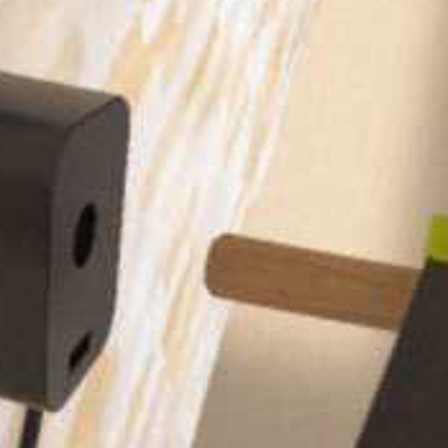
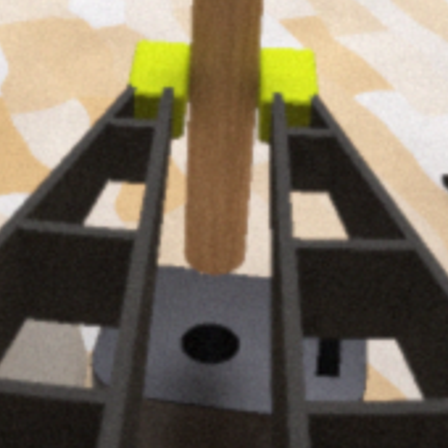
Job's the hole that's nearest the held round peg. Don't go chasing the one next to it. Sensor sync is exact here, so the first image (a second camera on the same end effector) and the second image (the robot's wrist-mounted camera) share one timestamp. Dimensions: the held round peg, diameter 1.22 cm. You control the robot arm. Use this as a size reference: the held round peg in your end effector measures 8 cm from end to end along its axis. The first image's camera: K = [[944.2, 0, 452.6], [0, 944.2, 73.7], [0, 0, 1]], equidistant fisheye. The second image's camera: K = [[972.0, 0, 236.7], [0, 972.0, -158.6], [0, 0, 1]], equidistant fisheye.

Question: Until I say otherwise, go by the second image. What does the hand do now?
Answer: It's lined up and straight, so slide it straight in.

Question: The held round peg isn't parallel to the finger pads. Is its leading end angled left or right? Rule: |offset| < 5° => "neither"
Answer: neither
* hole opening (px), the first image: [85, 235]
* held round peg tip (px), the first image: [209, 262]
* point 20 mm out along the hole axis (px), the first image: [186, 257]
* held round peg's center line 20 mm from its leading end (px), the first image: [316, 283]
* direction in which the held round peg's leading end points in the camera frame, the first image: [-0.98, -0.18, -0.04]
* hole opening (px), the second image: [210, 343]
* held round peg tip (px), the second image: [214, 260]
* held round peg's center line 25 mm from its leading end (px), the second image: [219, 161]
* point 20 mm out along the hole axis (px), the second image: [213, 276]
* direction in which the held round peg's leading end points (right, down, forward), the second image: [-0.05, 0.95, 0.29]
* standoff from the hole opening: 0.0245 m
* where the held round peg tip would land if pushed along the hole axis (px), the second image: [210, 343]
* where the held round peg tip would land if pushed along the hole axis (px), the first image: [85, 235]
